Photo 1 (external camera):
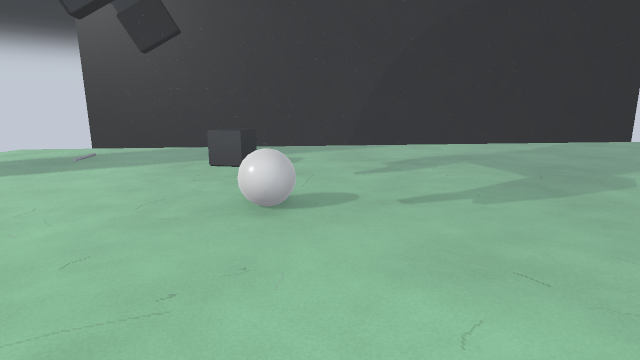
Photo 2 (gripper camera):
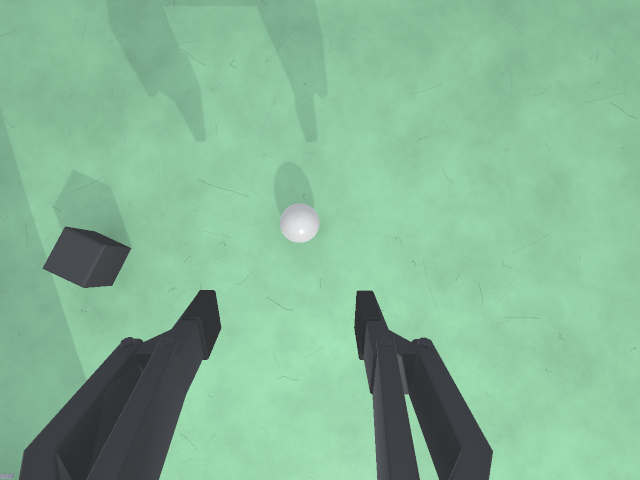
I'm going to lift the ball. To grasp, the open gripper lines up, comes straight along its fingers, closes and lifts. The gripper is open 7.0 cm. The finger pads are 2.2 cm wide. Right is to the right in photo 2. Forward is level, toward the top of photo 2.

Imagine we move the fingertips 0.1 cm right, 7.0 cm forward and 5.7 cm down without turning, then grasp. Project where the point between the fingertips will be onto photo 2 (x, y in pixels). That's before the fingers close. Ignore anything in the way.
(297, 200)

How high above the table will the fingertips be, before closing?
3.1 cm

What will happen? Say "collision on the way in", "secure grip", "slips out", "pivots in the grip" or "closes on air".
slips out
